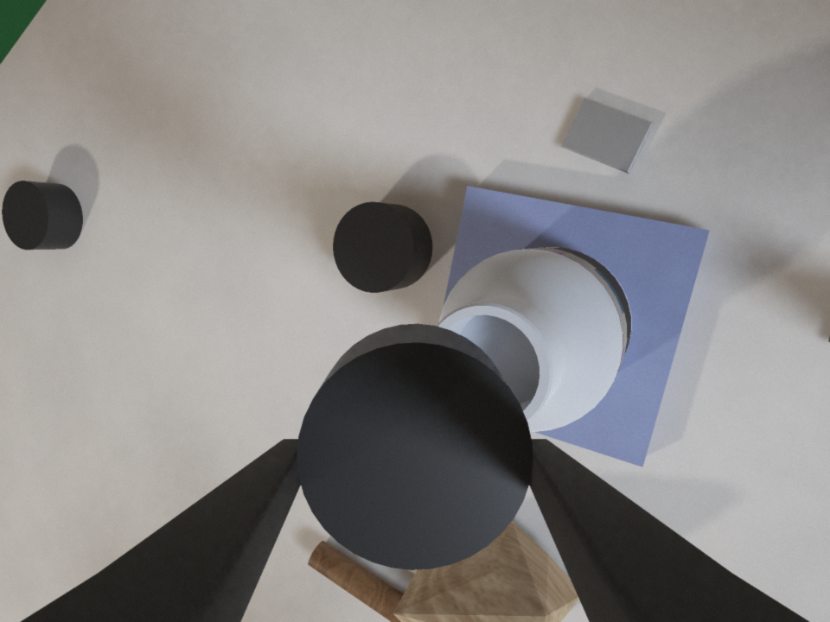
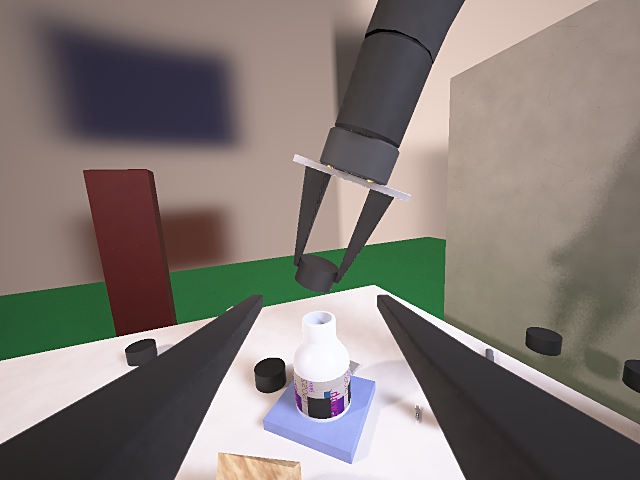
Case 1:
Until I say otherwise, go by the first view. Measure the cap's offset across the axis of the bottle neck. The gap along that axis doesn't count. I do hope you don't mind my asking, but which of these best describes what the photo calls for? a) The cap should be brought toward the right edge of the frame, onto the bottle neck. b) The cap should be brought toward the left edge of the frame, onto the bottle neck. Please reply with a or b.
a
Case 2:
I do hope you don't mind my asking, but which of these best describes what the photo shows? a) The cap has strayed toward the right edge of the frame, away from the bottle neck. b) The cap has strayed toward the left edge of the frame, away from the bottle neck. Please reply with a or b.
b
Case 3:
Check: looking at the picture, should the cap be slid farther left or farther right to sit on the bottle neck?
Farther right
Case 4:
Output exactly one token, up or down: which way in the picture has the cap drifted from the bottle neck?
down
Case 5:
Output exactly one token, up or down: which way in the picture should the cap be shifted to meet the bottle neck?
up
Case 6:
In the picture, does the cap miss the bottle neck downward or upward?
It misses downward in the picture.
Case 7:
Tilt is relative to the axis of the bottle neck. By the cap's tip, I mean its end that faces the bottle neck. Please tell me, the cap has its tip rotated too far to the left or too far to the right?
Too far to the left.
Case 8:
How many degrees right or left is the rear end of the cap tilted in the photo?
23° right.
